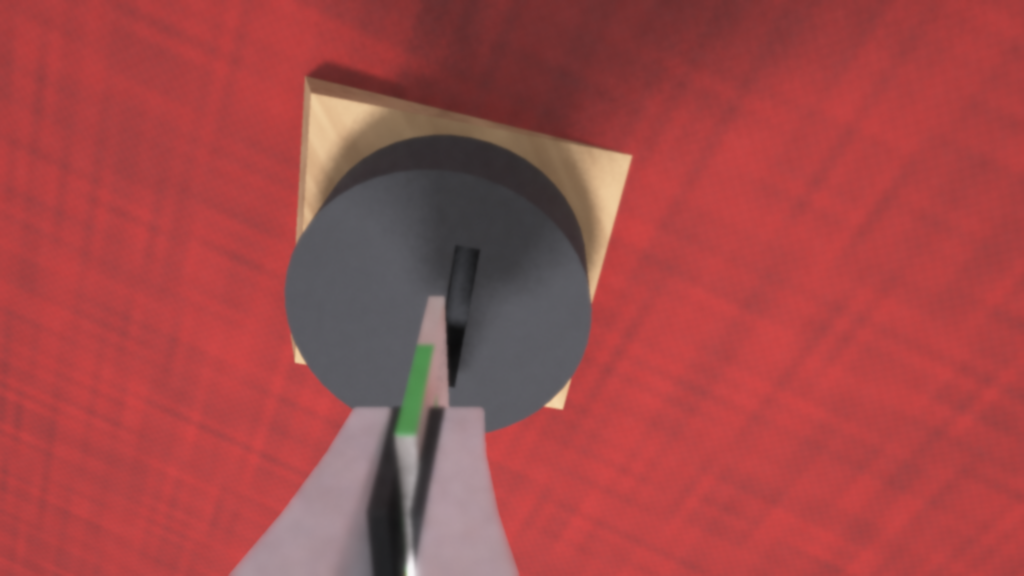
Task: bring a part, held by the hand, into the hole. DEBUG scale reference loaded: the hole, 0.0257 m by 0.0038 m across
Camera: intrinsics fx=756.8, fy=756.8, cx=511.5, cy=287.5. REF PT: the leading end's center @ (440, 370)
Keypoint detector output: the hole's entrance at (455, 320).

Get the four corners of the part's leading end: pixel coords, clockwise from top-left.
(429, 296), (444, 296), (450, 439), (436, 438)
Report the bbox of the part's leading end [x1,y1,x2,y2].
[429, 296, 450, 439]
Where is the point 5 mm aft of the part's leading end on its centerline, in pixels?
(436, 389)
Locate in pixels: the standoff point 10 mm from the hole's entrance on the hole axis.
(447, 355)
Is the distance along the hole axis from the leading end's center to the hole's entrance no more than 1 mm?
no
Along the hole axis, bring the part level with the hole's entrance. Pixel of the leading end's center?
(448, 330)
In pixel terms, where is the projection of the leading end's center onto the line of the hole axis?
(446, 360)
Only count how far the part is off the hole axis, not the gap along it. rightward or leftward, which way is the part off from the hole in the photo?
leftward
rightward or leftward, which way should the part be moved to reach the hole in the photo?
rightward
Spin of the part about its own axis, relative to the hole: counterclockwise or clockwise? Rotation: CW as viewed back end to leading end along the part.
counterclockwise
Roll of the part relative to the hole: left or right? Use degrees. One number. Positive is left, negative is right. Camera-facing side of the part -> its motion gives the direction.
11
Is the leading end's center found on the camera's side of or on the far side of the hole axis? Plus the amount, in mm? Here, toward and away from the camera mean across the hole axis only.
far side, 2.1 mm
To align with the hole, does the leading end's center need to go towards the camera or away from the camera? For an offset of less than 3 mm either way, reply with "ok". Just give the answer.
ok
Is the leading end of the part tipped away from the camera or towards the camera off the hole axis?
away
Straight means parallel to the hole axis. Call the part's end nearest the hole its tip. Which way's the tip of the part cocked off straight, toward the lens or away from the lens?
Away
